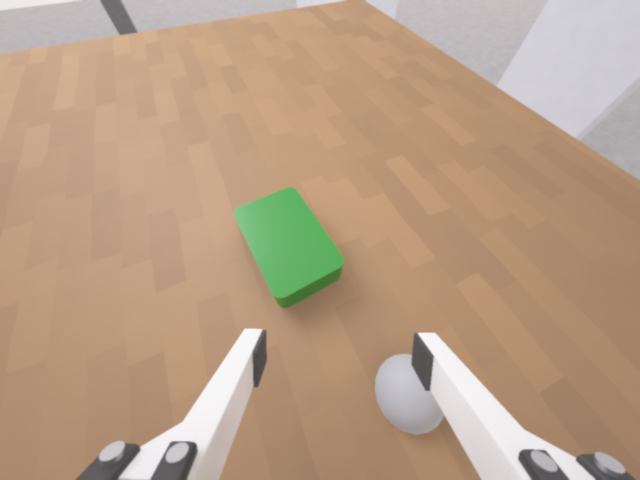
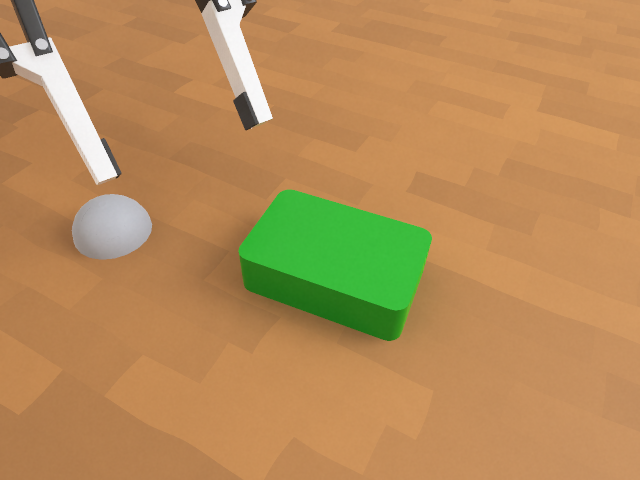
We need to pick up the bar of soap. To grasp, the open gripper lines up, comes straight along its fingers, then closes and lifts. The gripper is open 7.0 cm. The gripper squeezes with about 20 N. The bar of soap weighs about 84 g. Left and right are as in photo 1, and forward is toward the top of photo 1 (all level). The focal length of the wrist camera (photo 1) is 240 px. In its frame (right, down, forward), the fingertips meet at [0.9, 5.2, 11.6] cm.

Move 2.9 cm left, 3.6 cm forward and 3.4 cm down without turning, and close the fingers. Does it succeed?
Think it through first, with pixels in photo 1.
Open fingertips: [240, 294] and [342, 296]
Their height above the table: 1.2 cm
Way in: clear.
The fingers overlap it by 1.3 cm from their tips.
They meet a corner or a slope.
That's too steep for friction to hold.
Answer: No
